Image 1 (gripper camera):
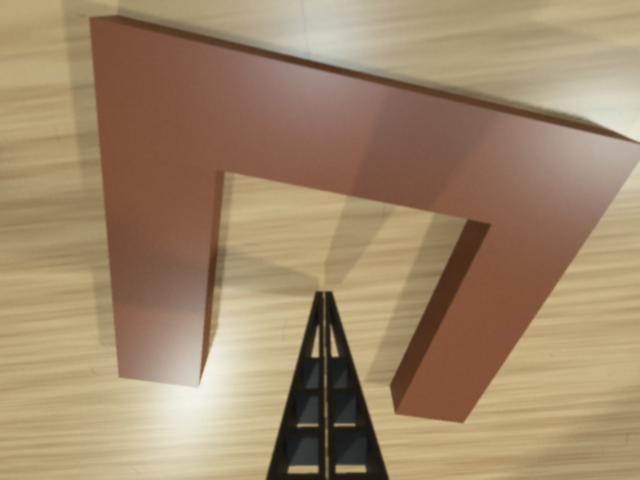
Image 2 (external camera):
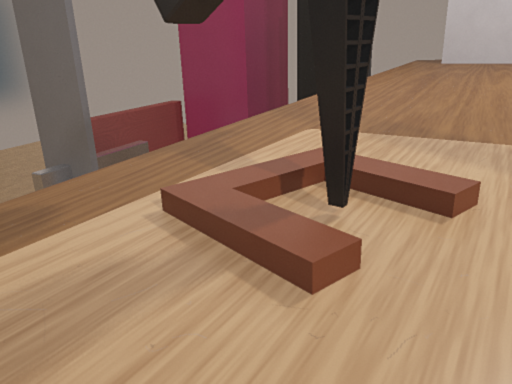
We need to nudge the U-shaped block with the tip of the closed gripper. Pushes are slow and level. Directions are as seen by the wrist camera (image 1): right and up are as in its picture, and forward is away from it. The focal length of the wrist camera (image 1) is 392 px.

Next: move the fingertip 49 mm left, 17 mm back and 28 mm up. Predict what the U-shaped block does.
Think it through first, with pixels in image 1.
The push goes from [324, 301] to [158, 214].
In image 1, it goes mostly left.
The center of mass is at [341, 242].
The push's line passes below the center of mass.
Pushing left, below the center of mass, turns it clockwise.
Answer: It slides, and turns clockwise by about 5° (seen from above).
